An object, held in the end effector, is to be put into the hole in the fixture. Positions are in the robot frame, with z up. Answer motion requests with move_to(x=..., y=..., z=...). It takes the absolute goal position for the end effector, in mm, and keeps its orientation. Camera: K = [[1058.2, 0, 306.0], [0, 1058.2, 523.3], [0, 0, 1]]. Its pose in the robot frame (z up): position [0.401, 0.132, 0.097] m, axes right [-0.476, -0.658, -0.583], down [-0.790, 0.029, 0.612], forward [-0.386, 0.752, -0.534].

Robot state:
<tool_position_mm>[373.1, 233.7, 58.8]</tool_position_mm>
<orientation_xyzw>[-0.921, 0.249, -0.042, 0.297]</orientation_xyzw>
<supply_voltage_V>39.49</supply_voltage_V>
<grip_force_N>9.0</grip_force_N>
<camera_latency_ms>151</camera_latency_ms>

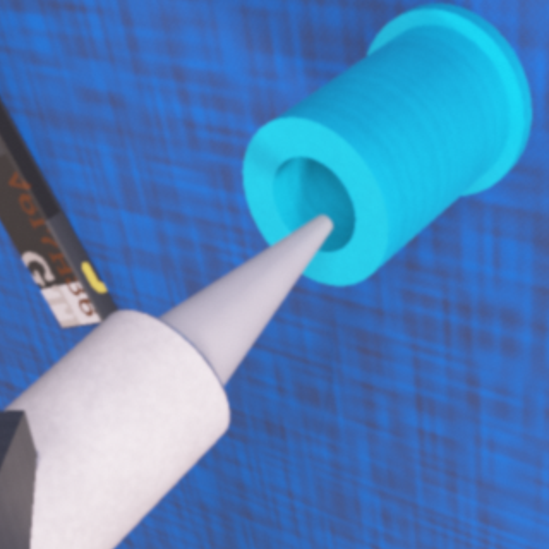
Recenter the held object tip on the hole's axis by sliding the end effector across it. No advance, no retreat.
move_to(x=375.1, y=236.8, z=58.8)
